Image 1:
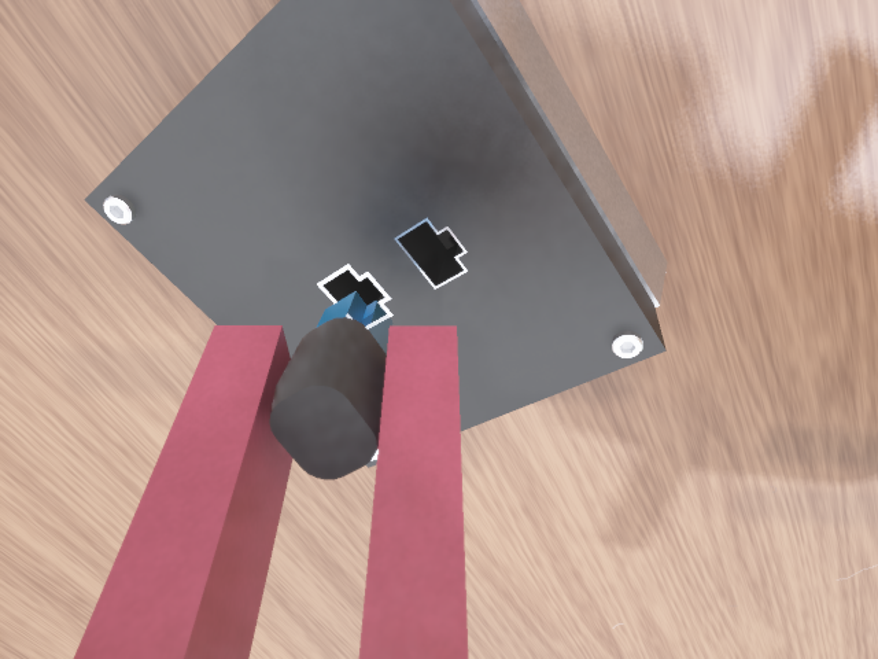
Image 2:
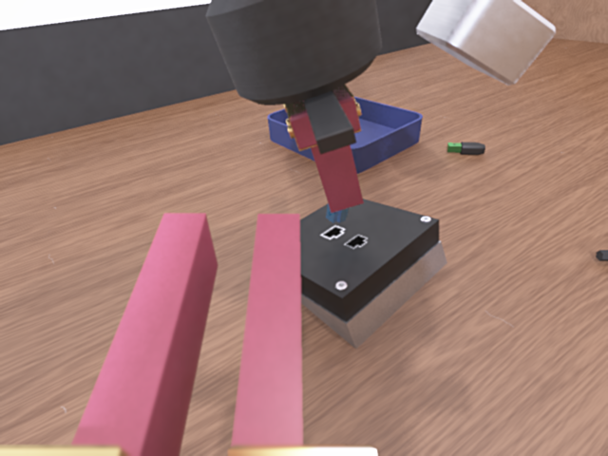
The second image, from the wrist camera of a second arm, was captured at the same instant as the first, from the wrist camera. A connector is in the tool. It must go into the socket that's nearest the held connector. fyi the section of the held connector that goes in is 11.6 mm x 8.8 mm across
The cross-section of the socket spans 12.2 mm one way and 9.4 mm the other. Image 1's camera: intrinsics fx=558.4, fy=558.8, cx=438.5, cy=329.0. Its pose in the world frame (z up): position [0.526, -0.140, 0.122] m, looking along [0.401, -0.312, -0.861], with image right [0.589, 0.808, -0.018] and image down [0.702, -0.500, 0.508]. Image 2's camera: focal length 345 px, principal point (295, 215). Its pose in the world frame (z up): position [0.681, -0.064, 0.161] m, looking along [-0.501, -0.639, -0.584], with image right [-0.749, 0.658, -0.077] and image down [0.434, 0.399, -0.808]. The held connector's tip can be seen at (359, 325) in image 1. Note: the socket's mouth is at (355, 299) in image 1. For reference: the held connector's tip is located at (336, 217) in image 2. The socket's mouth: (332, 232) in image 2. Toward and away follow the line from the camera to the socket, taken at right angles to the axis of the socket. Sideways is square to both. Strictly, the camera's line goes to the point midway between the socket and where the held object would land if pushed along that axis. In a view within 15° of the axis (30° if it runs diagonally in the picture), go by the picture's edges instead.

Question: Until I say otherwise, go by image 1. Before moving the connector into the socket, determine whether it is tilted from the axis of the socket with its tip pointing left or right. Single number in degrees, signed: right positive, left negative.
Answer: -2
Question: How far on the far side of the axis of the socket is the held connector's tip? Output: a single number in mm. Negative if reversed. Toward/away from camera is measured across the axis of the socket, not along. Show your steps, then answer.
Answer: Image 1: tip at (359, 325), socket at (355, 299)
Image 2: tip at (336, 217), socket at (332, 232)
Let g be the gap along the axis, d the offset away from image 1's camera, and s the offset to the right in image 1
s ≈ 2.9 mm
In image 1 it looks 3.7 mm out along the axis: 0.61 g + 0.79 d - 0.02 s = 3.7
In image 2 it looks 3.6 mm across the axis (right is positive): -0.93 d - 0.37 s = 3.6
Solving: g = 12.7 mm, d = -5.0 mm
So: -5.0
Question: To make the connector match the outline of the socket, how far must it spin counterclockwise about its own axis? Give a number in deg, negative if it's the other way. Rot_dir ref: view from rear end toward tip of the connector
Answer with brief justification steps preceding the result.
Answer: Across its tip, its midline runs from (340, 299) to (377, 350)
Matched to the socket, that would run from (339, 300) to (379, 349)
So it's rolled about 4° clockwise
So: +4
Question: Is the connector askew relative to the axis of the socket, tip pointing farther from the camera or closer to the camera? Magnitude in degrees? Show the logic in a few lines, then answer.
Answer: Tip at (359, 325)
30 mm back along its center line: (330, 414)
If it were straight, that would be at (299, 453)
The difference has a component of 40.5 px closer to the camera
At about 4.83 px/mm, that's 40.5 / 4.83 = 8.4 mm
Its rear end leans asin(8.4 / 30) = 16° that way, so its tip points farther from the camera
So: farther, 16°
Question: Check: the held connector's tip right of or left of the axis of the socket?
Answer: right
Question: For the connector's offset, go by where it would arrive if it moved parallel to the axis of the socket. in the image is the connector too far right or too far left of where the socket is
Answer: too far right
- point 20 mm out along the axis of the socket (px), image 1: (322, 362)
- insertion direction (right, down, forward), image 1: [0.16, -0.59, 0.79]
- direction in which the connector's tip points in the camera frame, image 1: [0.00, -0.39, 0.92]
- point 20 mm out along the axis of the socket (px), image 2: (328, 204)
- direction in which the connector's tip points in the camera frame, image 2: [-0.05, 0.80, 0.59]
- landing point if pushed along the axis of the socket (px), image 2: (339, 235)
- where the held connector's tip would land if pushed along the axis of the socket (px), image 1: (377, 287)
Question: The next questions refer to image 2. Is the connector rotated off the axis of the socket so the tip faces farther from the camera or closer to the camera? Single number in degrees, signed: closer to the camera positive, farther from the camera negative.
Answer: -8
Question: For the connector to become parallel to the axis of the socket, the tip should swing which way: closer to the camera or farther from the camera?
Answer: closer
